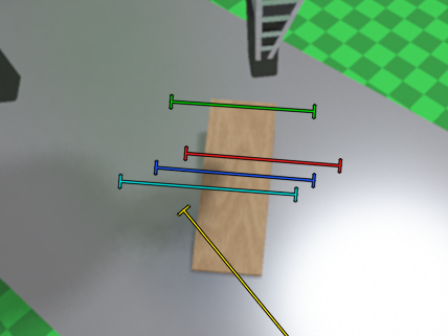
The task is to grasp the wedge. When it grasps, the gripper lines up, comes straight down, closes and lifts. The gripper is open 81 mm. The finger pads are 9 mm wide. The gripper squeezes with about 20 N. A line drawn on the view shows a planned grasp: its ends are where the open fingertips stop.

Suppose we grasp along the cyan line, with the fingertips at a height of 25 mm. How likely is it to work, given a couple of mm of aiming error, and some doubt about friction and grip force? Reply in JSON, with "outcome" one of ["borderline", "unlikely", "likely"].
{"outcome": "unlikely"}
